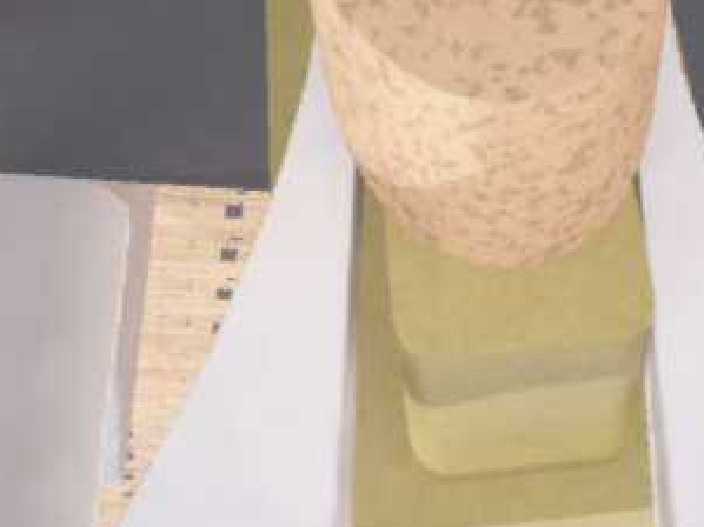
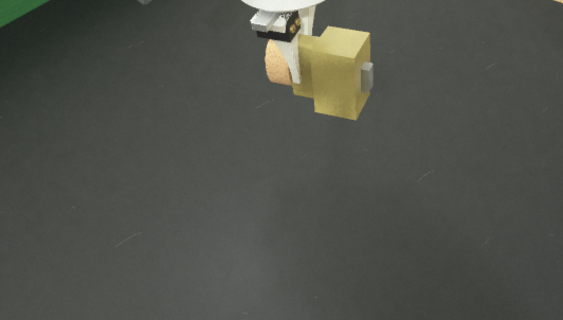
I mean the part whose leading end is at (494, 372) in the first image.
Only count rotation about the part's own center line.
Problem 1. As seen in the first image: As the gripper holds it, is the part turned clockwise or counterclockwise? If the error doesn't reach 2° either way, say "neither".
counterclockwise
